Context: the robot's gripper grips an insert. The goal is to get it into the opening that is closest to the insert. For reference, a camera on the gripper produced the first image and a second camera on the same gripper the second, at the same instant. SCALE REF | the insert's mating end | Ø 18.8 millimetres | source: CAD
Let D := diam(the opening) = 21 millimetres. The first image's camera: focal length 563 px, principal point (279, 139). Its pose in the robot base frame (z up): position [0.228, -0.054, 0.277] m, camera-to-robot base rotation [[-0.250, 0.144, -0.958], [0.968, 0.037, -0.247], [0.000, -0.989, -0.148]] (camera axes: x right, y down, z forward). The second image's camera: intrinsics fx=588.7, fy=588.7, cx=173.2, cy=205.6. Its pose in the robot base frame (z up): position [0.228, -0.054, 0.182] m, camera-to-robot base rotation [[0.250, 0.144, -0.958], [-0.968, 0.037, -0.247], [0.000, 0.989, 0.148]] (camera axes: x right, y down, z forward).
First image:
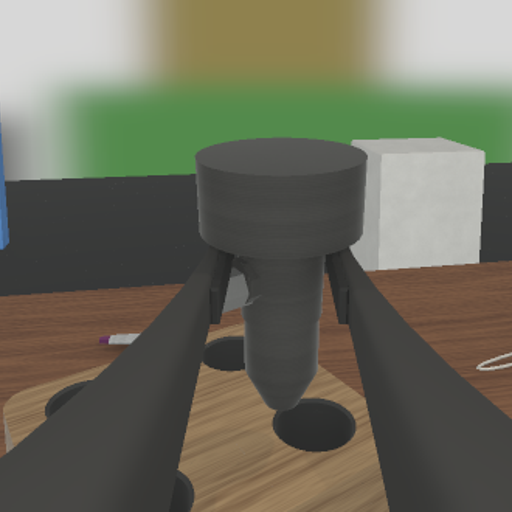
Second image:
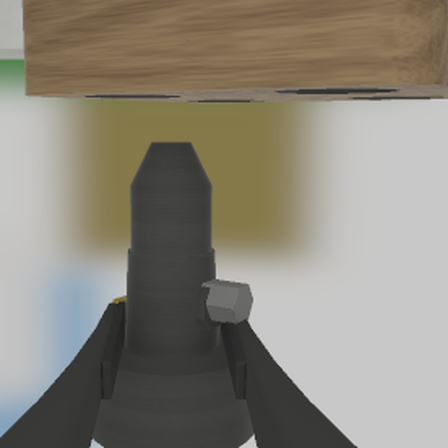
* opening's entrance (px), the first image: (314, 422)
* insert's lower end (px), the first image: (281, 399)
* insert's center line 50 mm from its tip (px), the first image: (281, 216)
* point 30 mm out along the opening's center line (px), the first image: (315, 319)
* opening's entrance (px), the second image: (133, 96)
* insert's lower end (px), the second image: (171, 141)
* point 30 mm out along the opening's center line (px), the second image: (134, 222)
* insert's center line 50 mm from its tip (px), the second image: (171, 354)
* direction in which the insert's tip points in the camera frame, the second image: [0.00, -0.99, -0.10]
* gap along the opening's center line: 10.3 mm
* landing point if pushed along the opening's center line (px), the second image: (171, 95)
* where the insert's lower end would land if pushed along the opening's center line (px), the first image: (281, 435)
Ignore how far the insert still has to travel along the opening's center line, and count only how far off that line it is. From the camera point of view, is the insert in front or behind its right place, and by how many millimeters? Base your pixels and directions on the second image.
In front, 5.4 mm
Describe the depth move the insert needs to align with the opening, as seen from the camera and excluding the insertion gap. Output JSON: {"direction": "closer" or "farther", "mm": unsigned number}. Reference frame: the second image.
{"direction": "farther", "mm": 5.4}
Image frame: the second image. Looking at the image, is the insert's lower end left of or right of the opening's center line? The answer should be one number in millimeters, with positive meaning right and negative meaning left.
8.7
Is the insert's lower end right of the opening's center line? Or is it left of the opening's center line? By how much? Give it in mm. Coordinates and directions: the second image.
right, 8.7 mm
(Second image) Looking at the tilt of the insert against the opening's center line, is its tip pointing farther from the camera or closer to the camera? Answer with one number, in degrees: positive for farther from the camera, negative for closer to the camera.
2.7
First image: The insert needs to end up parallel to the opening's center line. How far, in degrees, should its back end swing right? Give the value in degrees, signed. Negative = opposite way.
0.0
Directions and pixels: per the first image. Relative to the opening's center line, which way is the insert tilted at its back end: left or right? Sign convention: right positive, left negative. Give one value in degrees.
0.0
